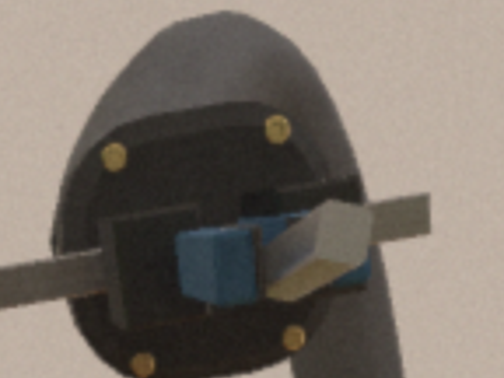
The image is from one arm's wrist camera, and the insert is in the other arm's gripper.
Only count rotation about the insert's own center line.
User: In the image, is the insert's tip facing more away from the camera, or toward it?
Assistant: Toward
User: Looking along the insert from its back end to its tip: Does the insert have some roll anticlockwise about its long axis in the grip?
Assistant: Yes
